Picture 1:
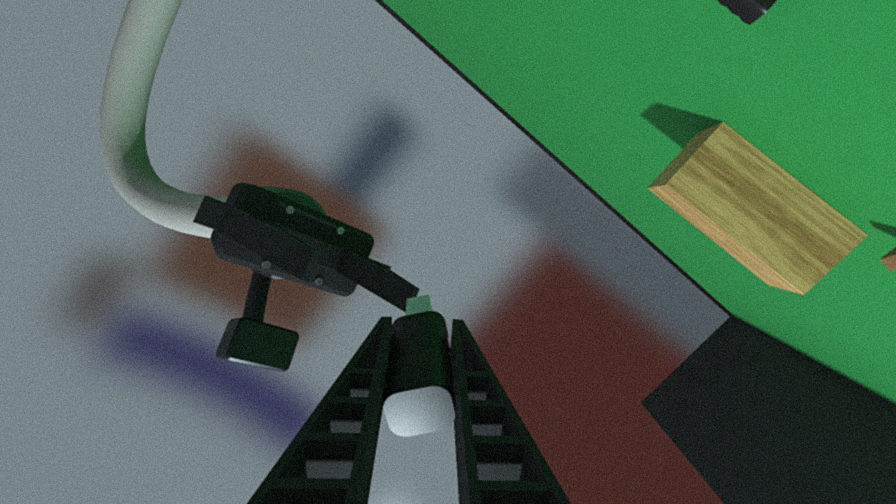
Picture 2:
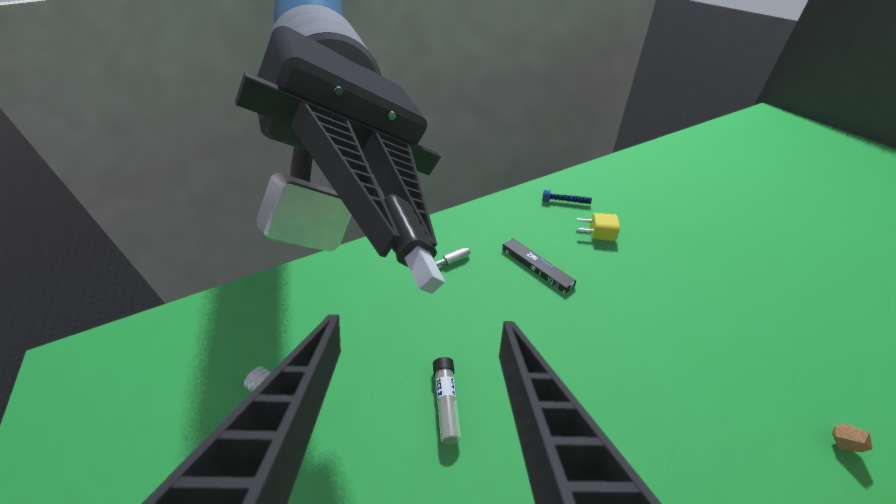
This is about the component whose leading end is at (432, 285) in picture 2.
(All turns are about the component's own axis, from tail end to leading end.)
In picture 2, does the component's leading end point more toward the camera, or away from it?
toward

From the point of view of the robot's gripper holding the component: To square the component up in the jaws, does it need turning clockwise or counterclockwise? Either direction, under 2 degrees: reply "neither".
clockwise

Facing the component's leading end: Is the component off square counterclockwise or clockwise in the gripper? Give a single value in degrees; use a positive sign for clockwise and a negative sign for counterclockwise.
14.3

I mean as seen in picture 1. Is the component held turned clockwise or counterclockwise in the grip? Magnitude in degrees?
counterclockwise, 14.3 degrees

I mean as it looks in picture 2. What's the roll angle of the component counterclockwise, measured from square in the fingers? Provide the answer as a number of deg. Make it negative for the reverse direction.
-14.3
